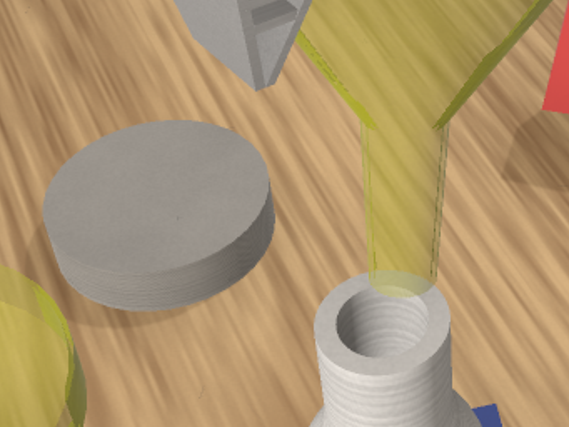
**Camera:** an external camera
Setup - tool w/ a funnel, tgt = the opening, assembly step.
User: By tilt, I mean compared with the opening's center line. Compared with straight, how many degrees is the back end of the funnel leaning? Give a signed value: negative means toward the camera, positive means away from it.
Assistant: +13.0°
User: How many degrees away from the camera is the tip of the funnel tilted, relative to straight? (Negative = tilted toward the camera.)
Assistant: -13.0°
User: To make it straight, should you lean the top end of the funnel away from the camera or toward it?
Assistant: toward
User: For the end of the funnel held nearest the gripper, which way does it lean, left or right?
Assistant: right
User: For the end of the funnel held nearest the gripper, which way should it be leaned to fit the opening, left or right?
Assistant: left
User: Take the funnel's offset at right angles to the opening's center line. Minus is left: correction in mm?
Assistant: -4 mm
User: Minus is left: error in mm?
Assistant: 4 mm
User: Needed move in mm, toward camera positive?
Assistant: 3 mm
